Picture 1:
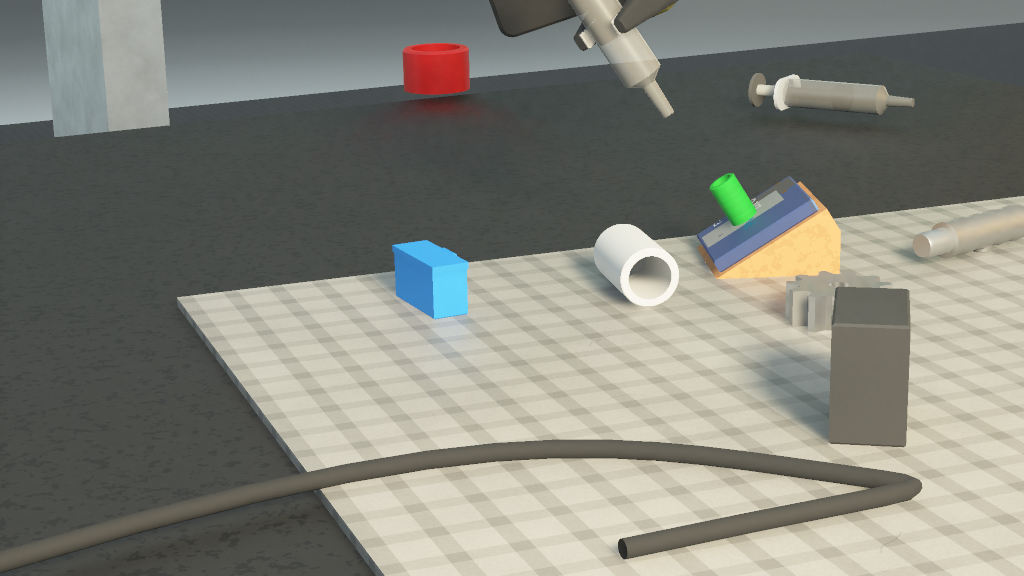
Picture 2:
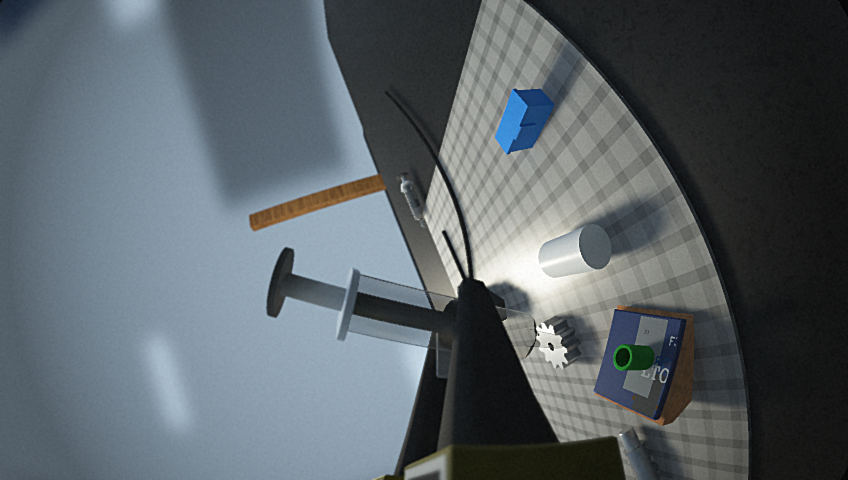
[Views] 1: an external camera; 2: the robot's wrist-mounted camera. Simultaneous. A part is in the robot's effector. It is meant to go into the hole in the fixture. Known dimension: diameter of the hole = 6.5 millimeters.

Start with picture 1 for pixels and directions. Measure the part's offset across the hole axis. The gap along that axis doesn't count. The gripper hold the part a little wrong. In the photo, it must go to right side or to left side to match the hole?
Right side
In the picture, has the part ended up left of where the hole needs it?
Yes
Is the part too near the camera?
Yes
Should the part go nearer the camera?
No
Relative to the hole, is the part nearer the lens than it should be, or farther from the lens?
Nearer
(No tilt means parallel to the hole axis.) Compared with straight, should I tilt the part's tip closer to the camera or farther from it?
Farther from the camera.
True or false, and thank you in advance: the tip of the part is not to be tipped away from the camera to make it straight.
False
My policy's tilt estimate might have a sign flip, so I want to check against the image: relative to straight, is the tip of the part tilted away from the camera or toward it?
The tip is tilted toward the camera.
